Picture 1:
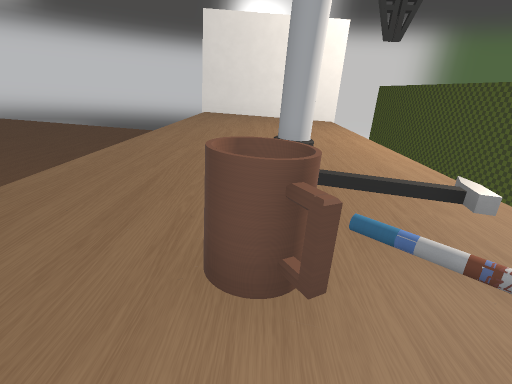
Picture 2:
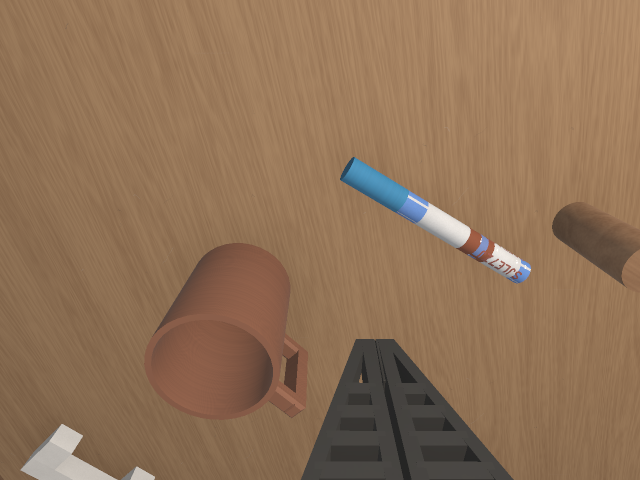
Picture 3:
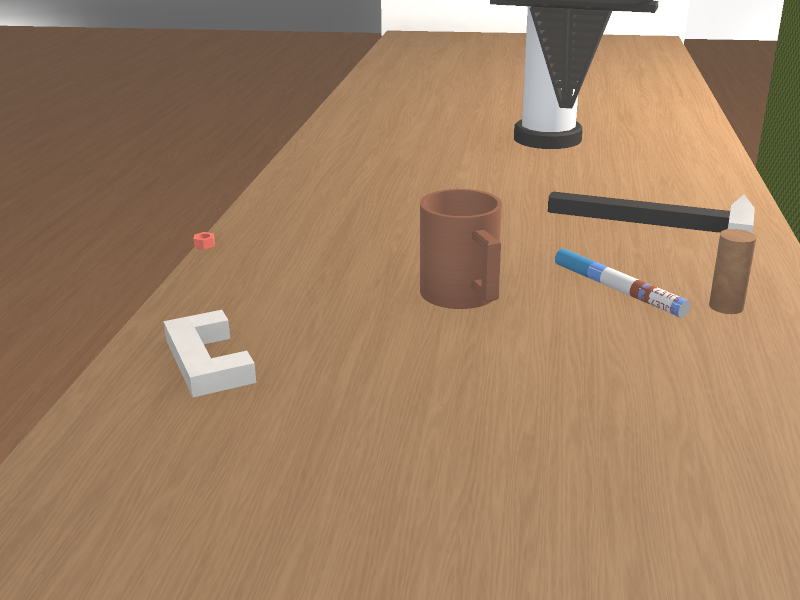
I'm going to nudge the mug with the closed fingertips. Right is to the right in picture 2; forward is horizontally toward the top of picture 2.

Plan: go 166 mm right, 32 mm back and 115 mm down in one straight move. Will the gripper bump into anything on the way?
Yes
